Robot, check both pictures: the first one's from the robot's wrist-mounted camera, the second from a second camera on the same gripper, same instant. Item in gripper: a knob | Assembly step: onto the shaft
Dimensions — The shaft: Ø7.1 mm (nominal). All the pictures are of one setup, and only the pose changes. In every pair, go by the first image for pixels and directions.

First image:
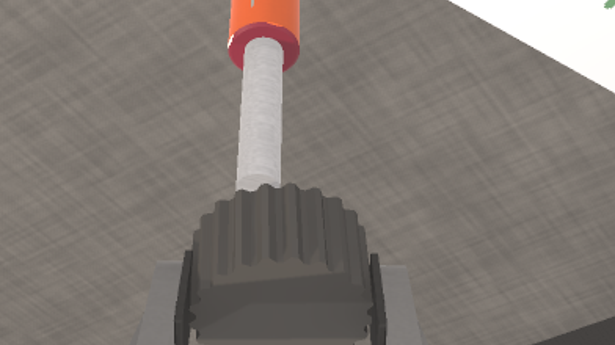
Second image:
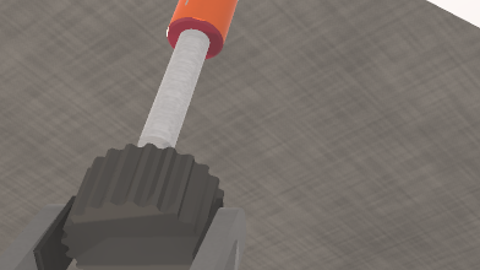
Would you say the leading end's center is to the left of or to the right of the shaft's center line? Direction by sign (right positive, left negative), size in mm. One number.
3.5

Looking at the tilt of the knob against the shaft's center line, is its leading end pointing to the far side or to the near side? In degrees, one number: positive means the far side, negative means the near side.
2.3
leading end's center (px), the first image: [279, 243]
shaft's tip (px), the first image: [258, 188]
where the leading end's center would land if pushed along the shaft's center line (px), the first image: [280, 184]
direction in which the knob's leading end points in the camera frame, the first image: [-0.02, -0.63, 0.78]

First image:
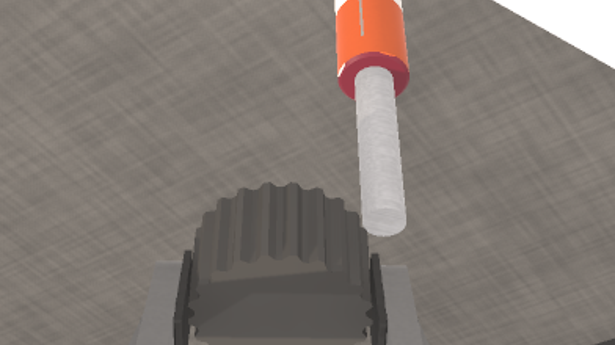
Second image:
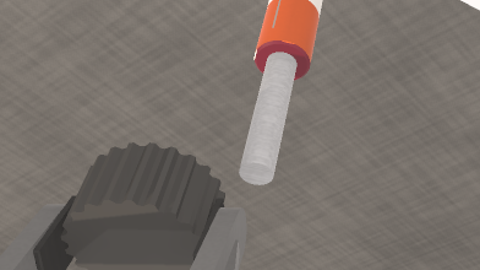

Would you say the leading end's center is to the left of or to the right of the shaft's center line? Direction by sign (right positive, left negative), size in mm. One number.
-16.1

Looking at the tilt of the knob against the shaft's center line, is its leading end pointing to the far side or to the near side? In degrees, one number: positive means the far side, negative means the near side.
4.0
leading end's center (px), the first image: [281, 244]
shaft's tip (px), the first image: [384, 222]
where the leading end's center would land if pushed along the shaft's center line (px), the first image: [282, 195]
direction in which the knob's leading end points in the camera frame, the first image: [0.02, -0.61, 0.79]

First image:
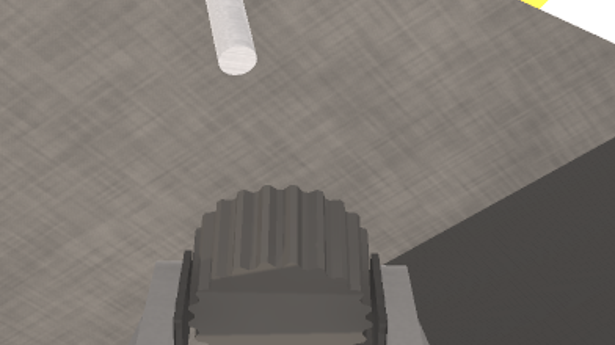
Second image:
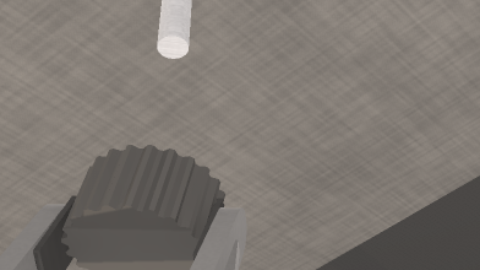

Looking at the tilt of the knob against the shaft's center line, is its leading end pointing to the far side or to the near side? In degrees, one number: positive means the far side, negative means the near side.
2.8
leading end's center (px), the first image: [281, 243]
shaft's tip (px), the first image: [237, 60]
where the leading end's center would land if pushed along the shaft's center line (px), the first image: [237, 49]
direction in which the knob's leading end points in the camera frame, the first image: [0.02, -0.66, 0.75]
